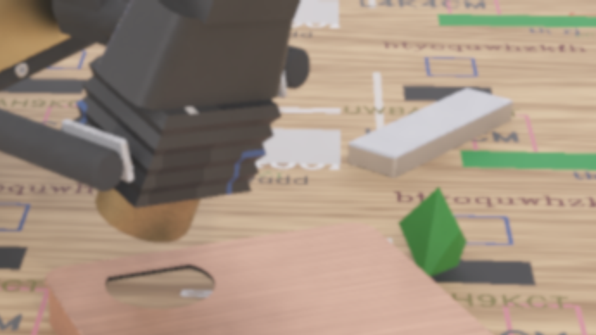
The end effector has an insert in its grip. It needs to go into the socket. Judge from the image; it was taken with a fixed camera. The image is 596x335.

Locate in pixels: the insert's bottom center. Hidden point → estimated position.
(141, 215)

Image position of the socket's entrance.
(160, 283)

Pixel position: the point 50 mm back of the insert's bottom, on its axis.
(193, 68)

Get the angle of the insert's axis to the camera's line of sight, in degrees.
61°

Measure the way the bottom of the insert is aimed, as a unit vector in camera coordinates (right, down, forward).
[-0.29, 0.75, 0.60]

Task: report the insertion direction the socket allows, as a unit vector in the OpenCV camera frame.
[0.02, 0.85, 0.53]

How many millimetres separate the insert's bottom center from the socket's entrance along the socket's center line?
15.4 mm

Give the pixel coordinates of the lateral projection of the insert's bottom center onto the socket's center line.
(159, 236)

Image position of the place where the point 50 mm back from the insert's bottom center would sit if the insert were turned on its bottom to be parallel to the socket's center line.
(139, 54)

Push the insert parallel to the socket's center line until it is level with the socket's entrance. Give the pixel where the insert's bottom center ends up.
(141, 261)

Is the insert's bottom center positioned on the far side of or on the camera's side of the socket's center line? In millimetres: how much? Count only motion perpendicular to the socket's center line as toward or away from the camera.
far side, 15.5 mm

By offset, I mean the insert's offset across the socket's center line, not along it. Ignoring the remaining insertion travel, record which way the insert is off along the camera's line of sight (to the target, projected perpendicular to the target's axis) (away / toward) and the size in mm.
Away, 15.5 mm

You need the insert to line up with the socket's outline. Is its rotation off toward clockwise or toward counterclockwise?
It's off toward counterclockwise.

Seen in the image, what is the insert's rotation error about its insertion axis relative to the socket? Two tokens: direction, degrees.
anticlockwise 21

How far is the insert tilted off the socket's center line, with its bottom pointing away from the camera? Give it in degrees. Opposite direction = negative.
6

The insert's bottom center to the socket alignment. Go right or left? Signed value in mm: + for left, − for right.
-5.5

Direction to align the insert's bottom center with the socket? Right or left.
right
